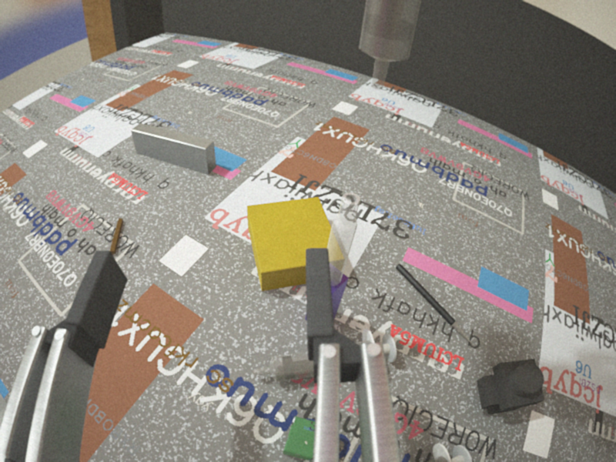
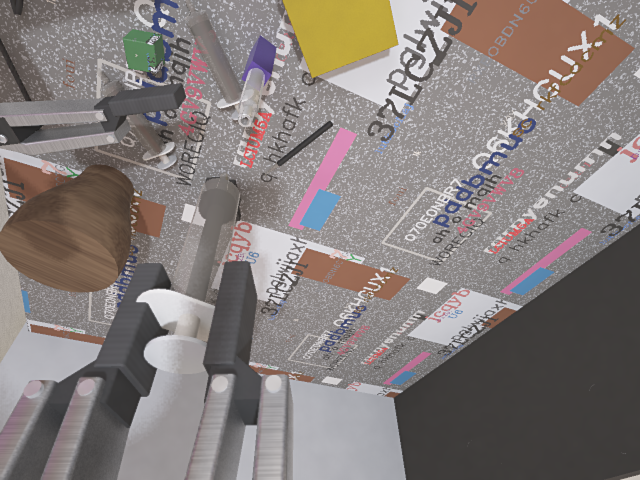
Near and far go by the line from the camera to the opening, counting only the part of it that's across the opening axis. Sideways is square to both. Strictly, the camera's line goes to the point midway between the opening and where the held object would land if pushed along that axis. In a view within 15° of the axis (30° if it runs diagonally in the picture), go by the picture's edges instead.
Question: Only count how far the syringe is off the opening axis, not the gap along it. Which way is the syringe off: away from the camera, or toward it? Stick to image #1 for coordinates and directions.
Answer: toward

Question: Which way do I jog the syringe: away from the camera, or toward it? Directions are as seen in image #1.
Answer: away

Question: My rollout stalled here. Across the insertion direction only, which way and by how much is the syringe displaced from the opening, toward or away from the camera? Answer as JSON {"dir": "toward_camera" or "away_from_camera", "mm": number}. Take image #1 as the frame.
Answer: {"dir": "toward_camera", "mm": 3}
